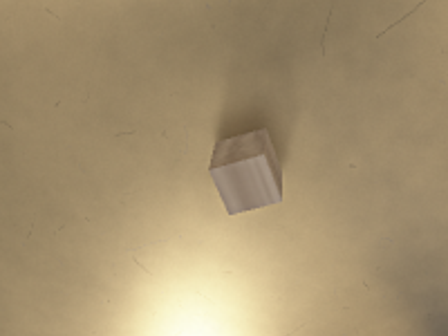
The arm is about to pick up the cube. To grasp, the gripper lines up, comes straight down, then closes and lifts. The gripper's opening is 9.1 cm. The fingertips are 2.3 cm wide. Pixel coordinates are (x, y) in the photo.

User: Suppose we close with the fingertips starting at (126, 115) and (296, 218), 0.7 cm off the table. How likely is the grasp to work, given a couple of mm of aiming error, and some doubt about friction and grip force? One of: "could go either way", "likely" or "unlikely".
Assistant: could go either way
